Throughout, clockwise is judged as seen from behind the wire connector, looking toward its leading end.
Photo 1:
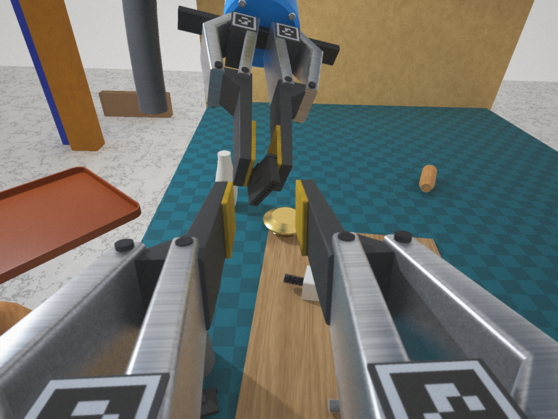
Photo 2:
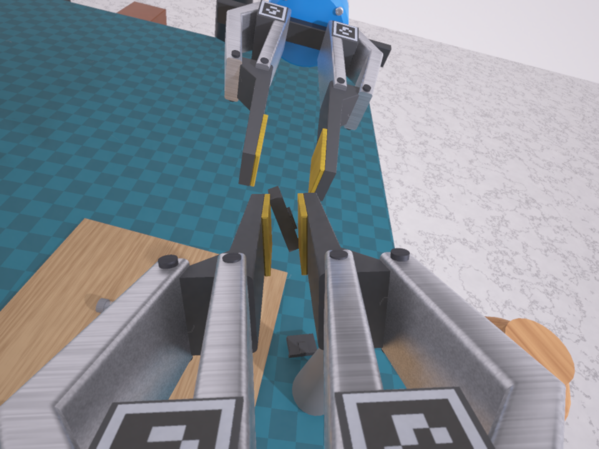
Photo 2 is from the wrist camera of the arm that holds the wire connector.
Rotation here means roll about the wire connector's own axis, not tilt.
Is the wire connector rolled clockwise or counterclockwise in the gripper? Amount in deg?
18 degrees counterclockwise
